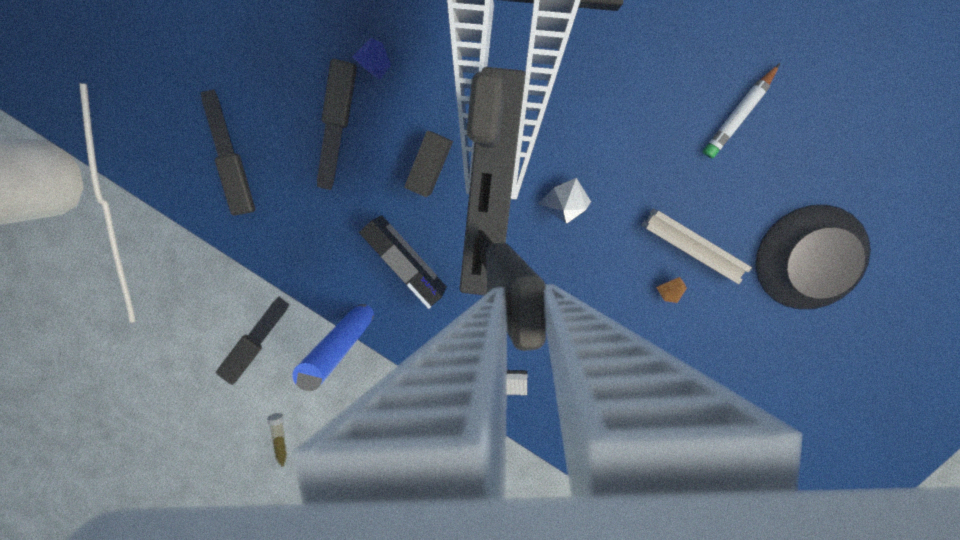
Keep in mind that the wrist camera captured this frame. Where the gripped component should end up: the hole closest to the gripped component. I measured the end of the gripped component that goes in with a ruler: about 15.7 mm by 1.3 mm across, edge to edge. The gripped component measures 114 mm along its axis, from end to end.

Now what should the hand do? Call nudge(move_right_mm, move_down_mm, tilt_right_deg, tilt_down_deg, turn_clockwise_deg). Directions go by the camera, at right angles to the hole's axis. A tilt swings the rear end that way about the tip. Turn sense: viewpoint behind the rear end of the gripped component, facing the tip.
nudge(-0.9, 7.4, -11, -2, 8)
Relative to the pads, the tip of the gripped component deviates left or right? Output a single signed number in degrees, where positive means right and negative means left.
-11
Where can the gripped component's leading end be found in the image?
(479, 242)
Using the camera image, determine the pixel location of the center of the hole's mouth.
(477, 256)
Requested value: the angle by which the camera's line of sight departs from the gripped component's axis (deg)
13
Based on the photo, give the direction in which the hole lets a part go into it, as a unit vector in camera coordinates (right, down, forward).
[0.07, -0.21, 0.98]
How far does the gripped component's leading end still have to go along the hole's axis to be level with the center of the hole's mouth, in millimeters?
Unclear when looking along the axis: probably 0 to 8 mm. A side view would settle it.
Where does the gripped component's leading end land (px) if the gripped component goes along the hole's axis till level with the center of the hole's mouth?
(479, 242)
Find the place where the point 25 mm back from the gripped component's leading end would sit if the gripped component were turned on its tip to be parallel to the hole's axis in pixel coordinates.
(476, 251)
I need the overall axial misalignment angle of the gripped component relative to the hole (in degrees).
11
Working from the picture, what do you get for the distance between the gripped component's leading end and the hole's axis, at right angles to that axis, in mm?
7.4
